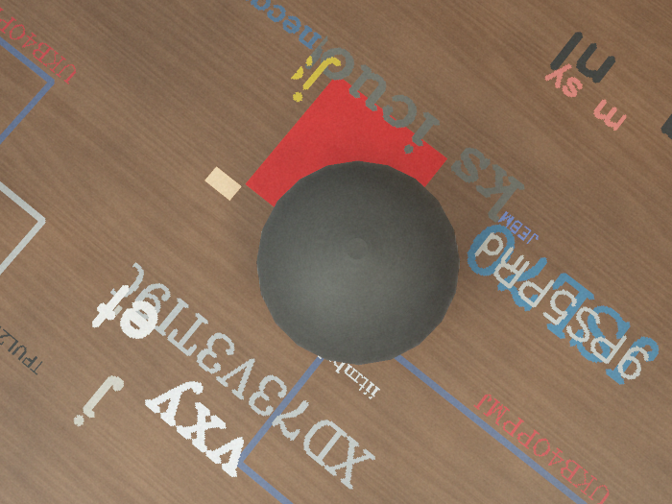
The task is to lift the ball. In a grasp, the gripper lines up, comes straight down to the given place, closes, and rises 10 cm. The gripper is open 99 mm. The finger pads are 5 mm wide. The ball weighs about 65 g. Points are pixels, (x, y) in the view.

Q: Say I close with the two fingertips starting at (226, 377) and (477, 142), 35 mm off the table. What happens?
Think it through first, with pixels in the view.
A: Way in: clear.
The fingers overlap it by 24 mm from their tips.
Width at the pads: 56 mm
Once gripped, the pads press on it about 10° from head-on.
Weight: about 65 g
Center of mass: (358, 262), 1 mm horizontally from the middle of where it's gripped
The pads can hold that.
Answer: It's held firmly, and lifts cleanly.
